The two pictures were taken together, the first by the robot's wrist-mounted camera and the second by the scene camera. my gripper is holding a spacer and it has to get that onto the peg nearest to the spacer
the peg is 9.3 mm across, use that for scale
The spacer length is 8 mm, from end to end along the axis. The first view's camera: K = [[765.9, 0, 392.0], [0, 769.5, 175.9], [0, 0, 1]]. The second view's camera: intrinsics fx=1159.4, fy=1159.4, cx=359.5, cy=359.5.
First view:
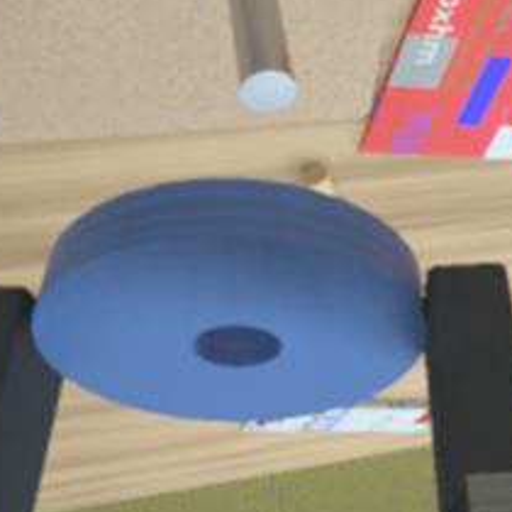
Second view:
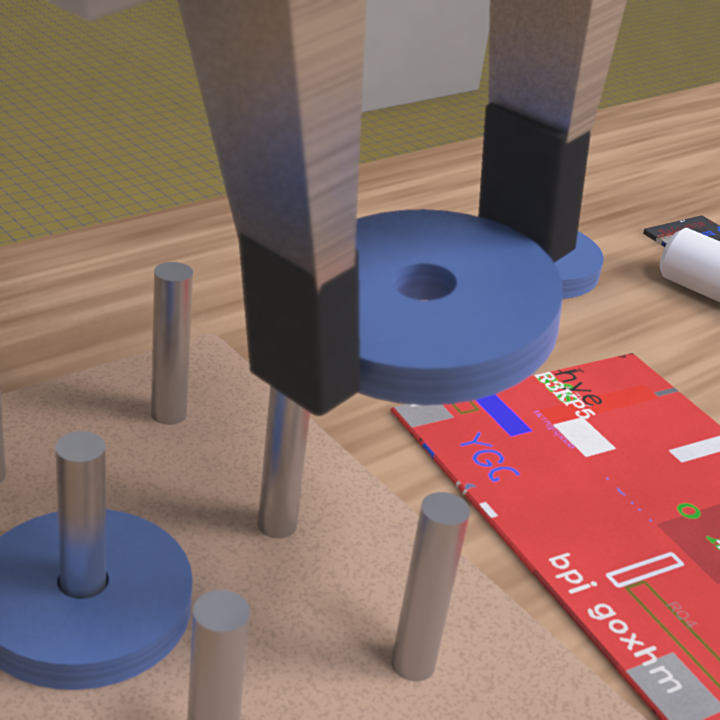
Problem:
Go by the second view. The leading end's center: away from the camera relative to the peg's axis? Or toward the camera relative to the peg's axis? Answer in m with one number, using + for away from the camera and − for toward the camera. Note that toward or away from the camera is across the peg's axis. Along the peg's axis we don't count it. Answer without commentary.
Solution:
-0.0017

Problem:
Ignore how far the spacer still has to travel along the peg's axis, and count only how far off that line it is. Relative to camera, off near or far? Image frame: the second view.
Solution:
Near

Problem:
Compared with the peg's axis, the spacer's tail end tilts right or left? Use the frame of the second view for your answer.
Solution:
left

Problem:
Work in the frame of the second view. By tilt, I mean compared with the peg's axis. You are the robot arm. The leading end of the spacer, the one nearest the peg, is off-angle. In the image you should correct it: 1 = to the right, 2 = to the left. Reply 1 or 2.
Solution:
2

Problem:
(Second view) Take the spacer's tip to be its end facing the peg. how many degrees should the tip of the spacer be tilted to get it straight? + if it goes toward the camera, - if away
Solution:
+7°

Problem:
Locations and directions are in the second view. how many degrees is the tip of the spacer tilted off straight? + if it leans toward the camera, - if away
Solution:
-7°
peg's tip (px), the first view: (268, 92)
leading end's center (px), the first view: (241, 291)
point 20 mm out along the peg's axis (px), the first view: (284, 186)
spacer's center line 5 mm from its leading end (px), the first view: (238, 327)
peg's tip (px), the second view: (445, 508)
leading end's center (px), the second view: (423, 318)
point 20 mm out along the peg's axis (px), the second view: (463, 423)
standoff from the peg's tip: 0.0408 m
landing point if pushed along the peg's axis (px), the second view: (391, 503)
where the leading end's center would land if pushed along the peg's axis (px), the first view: (216, 65)
